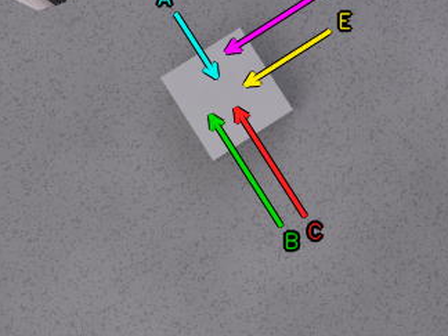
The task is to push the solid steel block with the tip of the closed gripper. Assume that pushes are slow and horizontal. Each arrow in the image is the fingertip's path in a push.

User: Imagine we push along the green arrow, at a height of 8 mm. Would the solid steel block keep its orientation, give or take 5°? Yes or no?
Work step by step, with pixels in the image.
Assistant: The push goes from [280, 225] to [211, 116].
In the image, it goes mostly up.
The center of mass is at [229, 96].
The push's line passes left of the center of mass.
Pushing up, left of the center of mass, turns it clockwise.
Answer: No
